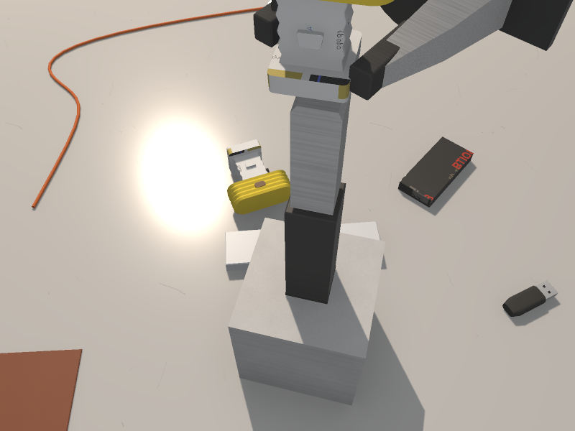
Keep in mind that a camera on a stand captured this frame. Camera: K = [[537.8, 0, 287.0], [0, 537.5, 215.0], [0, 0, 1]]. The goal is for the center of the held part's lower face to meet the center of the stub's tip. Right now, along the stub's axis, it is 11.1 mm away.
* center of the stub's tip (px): x=321, y=95
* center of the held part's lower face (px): x=315, y=70
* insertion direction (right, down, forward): [0.01, 0.59, 0.81]
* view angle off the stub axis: 48.9°
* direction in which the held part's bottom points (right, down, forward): [0.04, 0.54, 0.84]
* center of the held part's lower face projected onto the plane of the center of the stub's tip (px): x=314, y=95
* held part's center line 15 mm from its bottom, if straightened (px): x=317, y=34
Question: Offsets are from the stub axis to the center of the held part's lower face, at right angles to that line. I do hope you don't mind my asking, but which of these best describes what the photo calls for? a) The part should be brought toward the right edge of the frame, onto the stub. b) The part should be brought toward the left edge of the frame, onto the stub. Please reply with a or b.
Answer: a
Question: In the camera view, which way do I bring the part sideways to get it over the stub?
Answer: To the right
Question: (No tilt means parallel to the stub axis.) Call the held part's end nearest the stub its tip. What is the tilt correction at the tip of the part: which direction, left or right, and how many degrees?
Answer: Left, 1.8°
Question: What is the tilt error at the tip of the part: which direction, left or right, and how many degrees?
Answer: Right, 1.8°
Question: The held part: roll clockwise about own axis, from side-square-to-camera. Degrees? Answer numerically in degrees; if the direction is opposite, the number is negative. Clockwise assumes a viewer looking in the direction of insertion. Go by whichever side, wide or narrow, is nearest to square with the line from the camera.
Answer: 12.1
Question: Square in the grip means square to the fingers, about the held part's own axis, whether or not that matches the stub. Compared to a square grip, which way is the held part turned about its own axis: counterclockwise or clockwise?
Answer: counterclockwise
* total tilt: 3.9°
